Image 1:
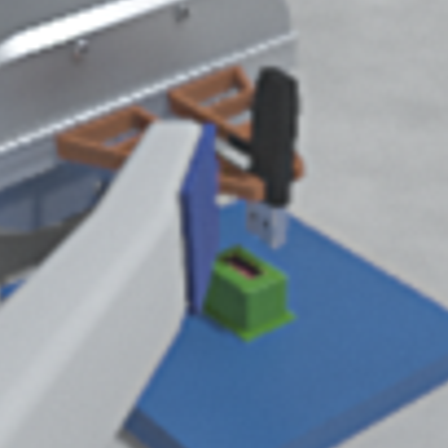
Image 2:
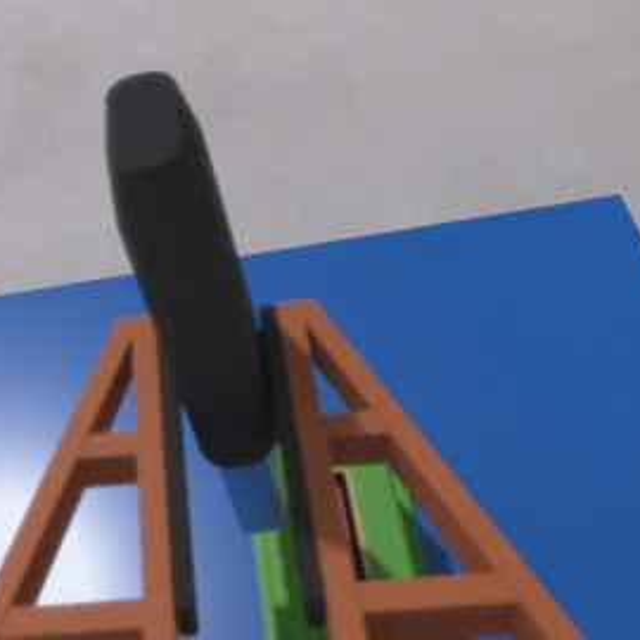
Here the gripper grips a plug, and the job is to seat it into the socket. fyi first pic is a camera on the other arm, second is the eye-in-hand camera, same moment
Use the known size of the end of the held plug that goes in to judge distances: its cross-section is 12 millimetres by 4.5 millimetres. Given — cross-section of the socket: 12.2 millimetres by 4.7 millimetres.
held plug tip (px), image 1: (264, 236)
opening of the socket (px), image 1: (243, 266)
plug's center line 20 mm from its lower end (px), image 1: (270, 170)
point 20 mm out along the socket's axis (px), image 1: (244, 201)
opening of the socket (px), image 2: (331, 528)
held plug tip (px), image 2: (258, 476)
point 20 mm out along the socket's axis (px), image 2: (308, 413)
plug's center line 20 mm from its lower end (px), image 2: (216, 347)
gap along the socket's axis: 8.1 mm
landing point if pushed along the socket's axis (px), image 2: (270, 519)
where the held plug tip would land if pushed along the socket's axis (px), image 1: (264, 262)
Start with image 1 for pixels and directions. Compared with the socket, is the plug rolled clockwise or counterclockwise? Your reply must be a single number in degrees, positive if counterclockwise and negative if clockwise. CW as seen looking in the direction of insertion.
0
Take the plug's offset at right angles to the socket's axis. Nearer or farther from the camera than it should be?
farther
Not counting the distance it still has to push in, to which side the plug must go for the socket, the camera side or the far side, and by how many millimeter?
To the camera side, 2.5 mm.
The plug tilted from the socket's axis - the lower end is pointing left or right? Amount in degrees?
3° left
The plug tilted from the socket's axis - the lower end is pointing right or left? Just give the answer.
left
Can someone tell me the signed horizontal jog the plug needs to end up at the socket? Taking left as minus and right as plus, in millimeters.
-5.7 mm
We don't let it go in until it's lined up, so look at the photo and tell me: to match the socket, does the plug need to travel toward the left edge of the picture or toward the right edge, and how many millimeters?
Toward the left edge, 5.7 mm
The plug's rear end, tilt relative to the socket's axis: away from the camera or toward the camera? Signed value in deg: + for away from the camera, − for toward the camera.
0
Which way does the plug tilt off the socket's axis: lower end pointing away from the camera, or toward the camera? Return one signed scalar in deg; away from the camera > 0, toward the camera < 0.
0
